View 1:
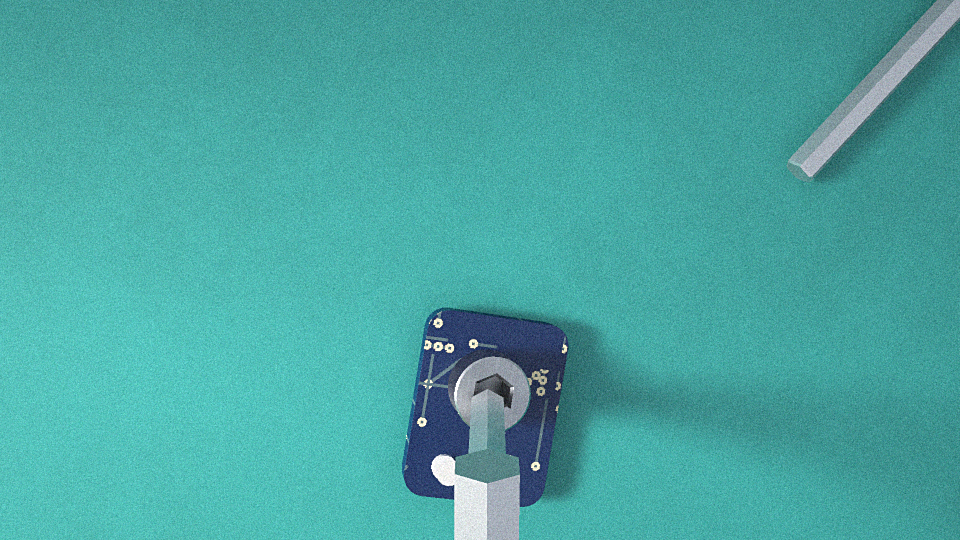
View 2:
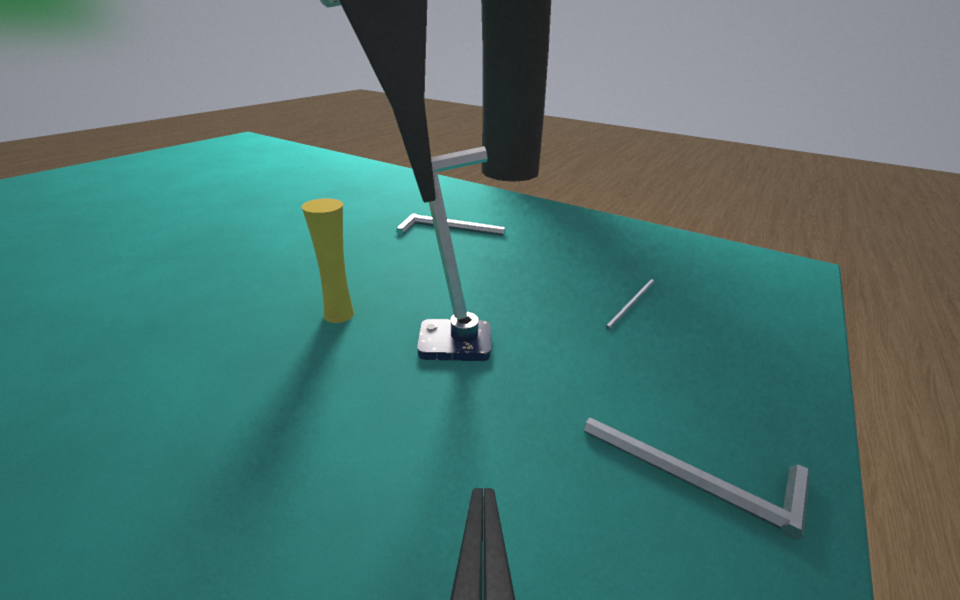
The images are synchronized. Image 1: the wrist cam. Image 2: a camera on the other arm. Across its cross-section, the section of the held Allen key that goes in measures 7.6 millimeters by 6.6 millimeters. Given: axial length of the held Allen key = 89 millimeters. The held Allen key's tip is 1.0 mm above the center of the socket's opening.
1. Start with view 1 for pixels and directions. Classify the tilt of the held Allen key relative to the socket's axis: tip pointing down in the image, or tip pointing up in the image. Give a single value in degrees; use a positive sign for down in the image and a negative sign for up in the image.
-10
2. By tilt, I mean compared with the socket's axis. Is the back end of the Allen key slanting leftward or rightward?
It slants leftward.
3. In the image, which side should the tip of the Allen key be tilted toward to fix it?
Left
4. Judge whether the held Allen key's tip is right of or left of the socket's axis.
left
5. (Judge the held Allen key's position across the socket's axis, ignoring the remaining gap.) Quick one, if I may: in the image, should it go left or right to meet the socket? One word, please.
right
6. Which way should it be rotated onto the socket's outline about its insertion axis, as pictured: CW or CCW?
CW
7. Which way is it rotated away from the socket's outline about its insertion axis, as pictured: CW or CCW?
CCW
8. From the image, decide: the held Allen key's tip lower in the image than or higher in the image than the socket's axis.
lower
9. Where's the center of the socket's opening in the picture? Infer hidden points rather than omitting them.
(493, 395)
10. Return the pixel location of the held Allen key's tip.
(487, 405)
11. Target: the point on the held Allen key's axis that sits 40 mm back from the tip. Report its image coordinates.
(486, 504)
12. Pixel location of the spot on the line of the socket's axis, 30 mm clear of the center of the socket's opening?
(526, 431)
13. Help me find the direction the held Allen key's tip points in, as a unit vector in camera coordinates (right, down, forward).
[0.01, -0.25, 0.97]
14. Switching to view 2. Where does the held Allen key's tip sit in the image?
(461, 317)
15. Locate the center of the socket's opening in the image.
(464, 319)
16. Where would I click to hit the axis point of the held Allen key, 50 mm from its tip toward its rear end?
(442, 232)
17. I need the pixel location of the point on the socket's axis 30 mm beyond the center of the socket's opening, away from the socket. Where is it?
(465, 273)
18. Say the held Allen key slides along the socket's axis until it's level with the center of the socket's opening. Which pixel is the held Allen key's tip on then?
(461, 318)
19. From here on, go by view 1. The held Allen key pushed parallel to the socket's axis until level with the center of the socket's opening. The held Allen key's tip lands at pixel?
(486, 404)
